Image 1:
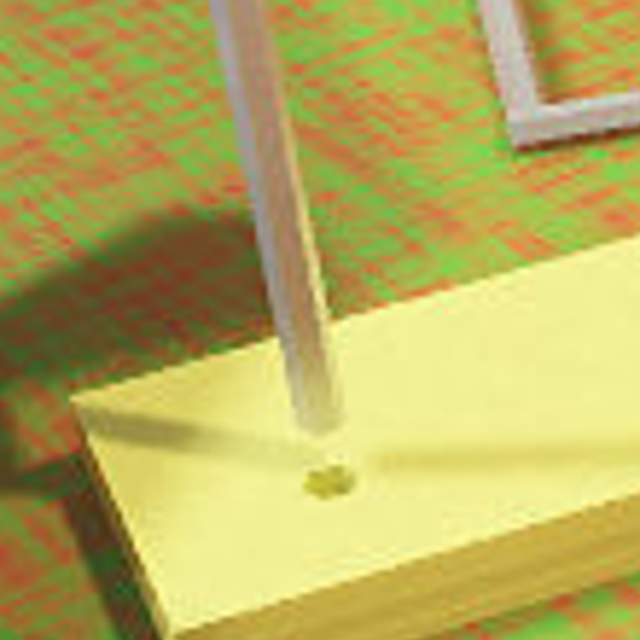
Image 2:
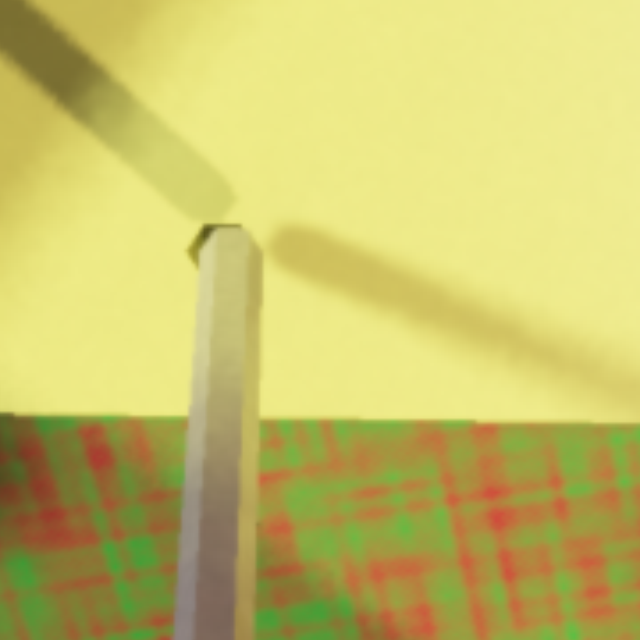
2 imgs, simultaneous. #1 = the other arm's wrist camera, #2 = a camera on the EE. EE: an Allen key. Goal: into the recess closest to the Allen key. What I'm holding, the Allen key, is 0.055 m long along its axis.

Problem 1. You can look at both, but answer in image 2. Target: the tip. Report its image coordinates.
[231, 250]
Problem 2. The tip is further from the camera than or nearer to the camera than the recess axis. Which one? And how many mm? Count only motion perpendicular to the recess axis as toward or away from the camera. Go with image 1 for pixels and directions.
Further, 1.9 mm
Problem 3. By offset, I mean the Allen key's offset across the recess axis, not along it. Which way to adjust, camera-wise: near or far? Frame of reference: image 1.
Near.
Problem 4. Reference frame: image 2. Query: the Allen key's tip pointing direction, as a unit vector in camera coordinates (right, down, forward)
[0.07, -0.54, 0.84]
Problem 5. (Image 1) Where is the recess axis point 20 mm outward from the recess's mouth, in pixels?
[273, 200]
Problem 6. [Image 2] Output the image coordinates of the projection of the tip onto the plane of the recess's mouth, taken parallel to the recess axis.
[233, 221]
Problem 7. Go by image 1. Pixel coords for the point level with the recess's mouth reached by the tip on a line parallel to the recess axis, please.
[331, 464]
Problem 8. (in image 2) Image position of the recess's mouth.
[222, 252]
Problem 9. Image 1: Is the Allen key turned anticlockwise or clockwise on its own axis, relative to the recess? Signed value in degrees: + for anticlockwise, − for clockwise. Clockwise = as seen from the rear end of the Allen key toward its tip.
-2.4
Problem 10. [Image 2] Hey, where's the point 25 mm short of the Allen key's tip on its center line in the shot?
[218, 543]
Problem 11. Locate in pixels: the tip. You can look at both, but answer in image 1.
[322, 424]
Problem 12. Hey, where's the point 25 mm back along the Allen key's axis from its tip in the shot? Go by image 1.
[249, 60]
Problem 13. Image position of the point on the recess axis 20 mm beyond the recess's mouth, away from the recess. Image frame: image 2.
[210, 471]
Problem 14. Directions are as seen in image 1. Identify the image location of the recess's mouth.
[330, 482]
